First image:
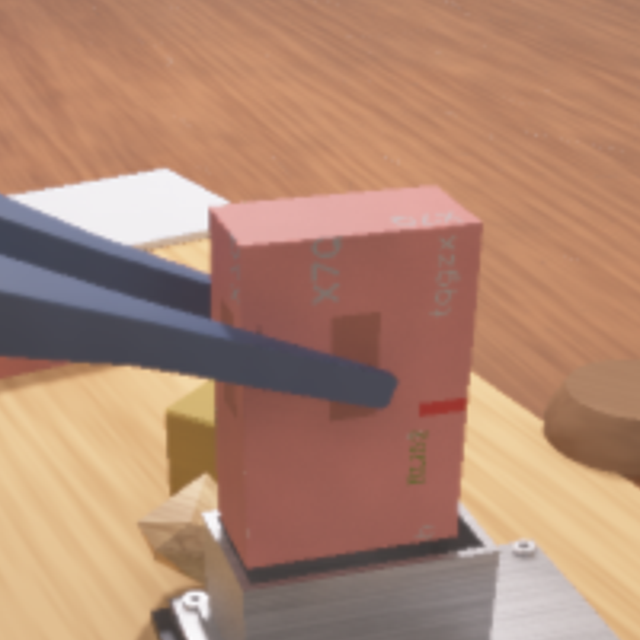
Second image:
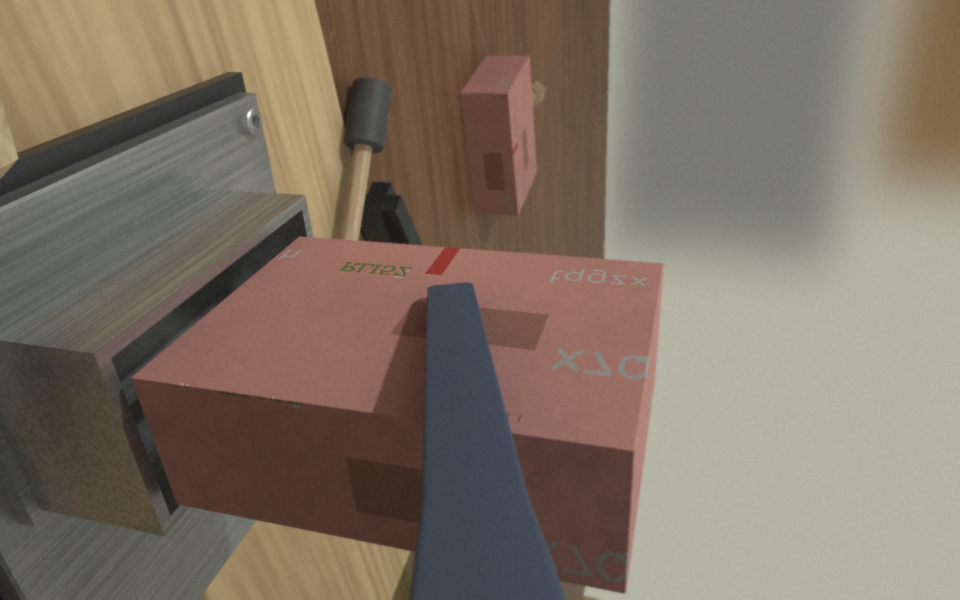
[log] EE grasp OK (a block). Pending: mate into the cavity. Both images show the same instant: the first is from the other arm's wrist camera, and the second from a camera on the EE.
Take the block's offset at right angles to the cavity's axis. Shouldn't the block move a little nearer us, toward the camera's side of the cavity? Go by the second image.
No
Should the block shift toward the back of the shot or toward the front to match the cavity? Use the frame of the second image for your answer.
Toward the back
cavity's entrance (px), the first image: [348, 531]
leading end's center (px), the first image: [336, 525]
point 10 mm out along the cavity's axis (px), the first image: [349, 492]
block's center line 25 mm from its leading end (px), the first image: [338, 423]
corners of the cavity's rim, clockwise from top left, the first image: [215, 516], [435, 484], [486, 547], [250, 584]
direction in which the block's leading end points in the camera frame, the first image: [-0.01, 0.80, 0.60]
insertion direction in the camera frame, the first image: [-0.01, 0.80, 0.60]
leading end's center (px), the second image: [244, 355]
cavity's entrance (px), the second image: [243, 344]
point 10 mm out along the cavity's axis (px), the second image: [293, 351]
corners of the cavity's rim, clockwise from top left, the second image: [111, 358], [302, 209], [326, 336], [170, 515]
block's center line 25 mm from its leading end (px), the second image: [375, 372]
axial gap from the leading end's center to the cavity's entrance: 2.0 mm
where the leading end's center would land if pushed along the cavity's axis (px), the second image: [234, 354]
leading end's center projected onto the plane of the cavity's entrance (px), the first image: [335, 533]
